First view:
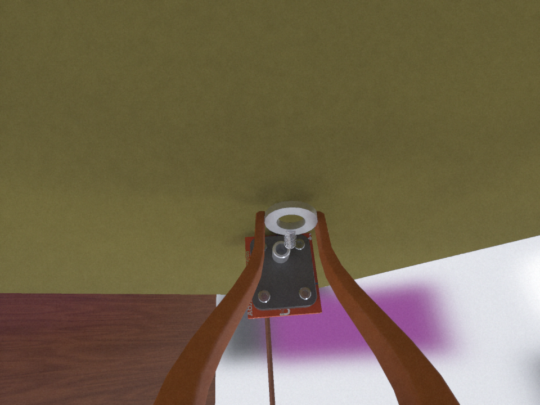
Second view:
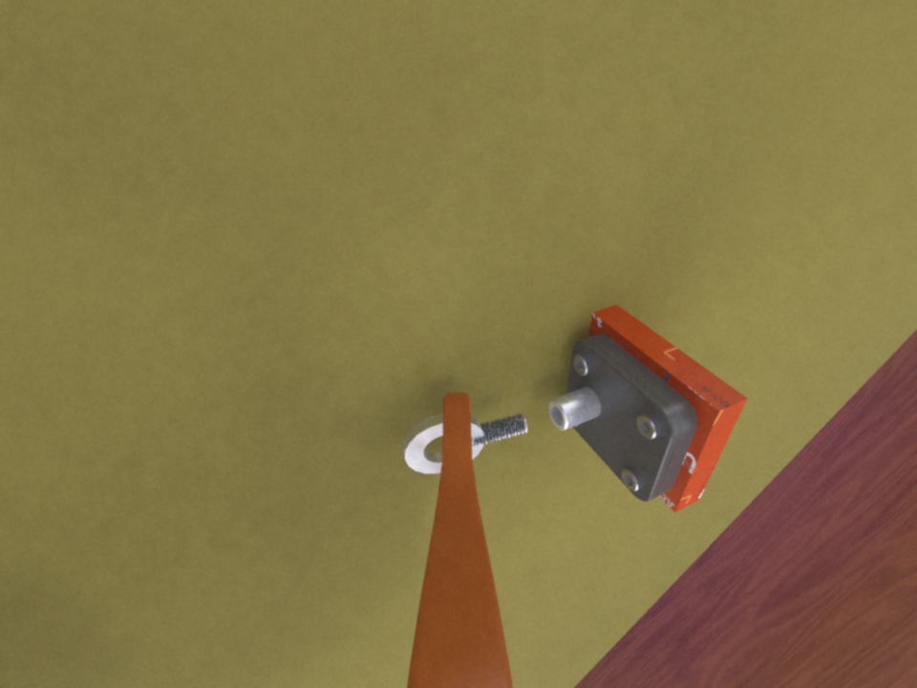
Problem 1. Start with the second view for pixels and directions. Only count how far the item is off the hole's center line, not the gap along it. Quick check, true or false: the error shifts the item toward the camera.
True
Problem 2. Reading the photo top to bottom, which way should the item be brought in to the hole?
Toward the bottom
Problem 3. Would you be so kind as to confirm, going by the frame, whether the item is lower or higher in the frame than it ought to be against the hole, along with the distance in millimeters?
Higher, 1.2 mm
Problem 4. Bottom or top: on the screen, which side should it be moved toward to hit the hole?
bottom
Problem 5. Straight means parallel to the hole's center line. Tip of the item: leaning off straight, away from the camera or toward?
Toward
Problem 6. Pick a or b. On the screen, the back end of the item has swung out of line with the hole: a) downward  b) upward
b
